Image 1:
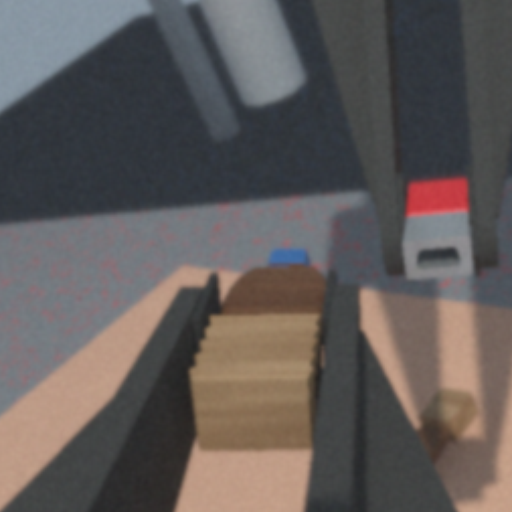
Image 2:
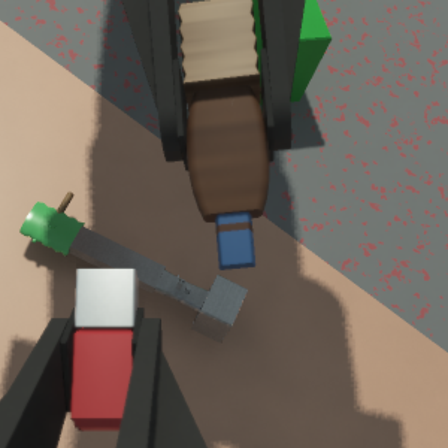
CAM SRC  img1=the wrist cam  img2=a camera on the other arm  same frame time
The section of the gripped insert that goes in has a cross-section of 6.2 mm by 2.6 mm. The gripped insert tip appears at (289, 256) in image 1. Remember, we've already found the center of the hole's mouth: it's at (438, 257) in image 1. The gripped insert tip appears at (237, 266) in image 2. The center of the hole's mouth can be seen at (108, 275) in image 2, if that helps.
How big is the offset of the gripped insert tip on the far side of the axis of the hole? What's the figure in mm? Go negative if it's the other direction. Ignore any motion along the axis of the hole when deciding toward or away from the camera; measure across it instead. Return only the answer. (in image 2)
-3.2
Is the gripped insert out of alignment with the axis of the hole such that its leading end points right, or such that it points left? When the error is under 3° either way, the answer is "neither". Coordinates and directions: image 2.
right
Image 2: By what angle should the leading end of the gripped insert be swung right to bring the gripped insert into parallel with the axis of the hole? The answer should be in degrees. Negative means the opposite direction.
-3.9
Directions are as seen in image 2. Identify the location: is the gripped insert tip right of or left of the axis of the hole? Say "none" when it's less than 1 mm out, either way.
right
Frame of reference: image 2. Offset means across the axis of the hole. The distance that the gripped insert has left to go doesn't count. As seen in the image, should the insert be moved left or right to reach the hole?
Left
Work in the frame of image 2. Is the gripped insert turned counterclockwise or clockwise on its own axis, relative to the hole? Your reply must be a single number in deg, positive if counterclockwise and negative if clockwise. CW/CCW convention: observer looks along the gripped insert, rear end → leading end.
-5.7
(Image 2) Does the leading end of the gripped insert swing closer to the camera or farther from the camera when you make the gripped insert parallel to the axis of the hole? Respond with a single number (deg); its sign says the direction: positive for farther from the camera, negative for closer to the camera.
-2.3
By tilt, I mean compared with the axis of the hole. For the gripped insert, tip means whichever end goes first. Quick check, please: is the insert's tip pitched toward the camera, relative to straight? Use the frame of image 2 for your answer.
No
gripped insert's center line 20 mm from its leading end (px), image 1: (277, 311)
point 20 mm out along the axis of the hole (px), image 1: (436, 319)
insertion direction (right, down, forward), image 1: [0.07, -0.48, 0.88]
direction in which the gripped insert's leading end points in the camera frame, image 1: [0.01, -0.43, 0.90]
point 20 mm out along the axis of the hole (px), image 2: (111, 168)
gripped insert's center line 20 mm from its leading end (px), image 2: (228, 155)
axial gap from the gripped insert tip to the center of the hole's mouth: 0.6 mm
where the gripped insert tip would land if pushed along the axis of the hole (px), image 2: (237, 269)
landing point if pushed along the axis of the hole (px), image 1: (290, 255)
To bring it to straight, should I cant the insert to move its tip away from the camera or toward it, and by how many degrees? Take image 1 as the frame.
Tip toward the camera, 3.5°
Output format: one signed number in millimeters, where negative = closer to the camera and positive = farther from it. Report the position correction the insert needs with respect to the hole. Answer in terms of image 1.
-4.2
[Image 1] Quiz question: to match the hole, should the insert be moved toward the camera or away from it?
Toward it
